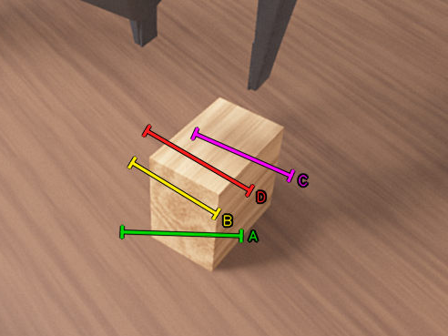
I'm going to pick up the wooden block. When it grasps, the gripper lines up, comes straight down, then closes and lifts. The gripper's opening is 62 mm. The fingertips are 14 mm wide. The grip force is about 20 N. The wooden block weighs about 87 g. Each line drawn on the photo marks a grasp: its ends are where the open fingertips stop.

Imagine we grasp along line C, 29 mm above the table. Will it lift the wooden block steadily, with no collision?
Yes
